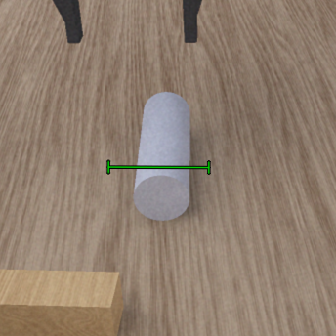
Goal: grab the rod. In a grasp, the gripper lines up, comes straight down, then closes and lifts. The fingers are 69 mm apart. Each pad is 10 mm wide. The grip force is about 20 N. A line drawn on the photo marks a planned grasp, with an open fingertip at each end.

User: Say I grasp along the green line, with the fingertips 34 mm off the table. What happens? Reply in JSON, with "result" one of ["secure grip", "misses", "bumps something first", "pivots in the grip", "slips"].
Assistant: {"result": "slips"}
